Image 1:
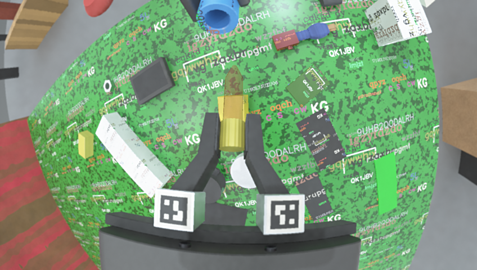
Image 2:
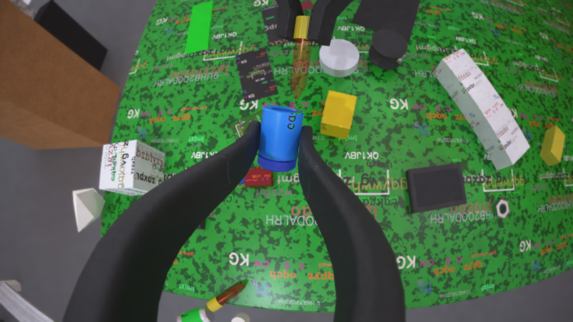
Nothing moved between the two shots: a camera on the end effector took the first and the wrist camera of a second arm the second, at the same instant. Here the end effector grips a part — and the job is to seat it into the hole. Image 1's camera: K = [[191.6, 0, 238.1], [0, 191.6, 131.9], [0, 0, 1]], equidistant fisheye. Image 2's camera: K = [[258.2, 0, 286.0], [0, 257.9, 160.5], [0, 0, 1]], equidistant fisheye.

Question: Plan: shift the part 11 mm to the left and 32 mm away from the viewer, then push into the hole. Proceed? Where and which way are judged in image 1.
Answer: Not yet. That move goes the wrong way. Shift the part 11 mm to the left and 32 mm toward the viewer. Then push it straight in.
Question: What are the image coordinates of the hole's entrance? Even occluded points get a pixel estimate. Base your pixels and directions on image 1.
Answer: x=217, y=20
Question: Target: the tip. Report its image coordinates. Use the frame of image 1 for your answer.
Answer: x=234, y=66
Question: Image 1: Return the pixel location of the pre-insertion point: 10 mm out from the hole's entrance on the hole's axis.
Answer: x=214, y=33
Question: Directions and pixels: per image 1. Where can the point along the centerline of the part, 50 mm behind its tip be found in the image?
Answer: x=231, y=148
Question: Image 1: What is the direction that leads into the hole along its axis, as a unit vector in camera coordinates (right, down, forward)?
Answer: [0.03, -0.95, 0.32]
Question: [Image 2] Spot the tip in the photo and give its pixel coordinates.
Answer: x=296, y=98
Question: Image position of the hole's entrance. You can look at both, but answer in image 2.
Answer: x=283, y=109
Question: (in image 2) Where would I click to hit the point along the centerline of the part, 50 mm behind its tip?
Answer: x=306, y=18
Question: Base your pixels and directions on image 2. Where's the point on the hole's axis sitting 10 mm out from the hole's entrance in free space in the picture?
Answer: x=286, y=89
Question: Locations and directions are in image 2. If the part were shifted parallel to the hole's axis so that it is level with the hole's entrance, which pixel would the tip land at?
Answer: x=295, y=102
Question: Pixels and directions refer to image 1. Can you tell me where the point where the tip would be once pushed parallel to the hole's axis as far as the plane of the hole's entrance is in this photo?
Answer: x=234, y=63
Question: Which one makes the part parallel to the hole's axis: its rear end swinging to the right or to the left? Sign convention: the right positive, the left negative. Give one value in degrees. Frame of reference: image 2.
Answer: 0.5
